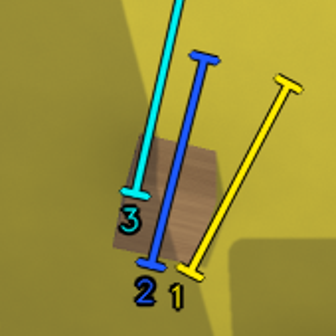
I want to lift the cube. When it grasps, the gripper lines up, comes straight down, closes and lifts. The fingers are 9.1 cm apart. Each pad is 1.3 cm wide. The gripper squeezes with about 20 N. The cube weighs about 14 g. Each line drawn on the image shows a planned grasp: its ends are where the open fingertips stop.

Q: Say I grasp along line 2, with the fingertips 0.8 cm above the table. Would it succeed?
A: Yes.
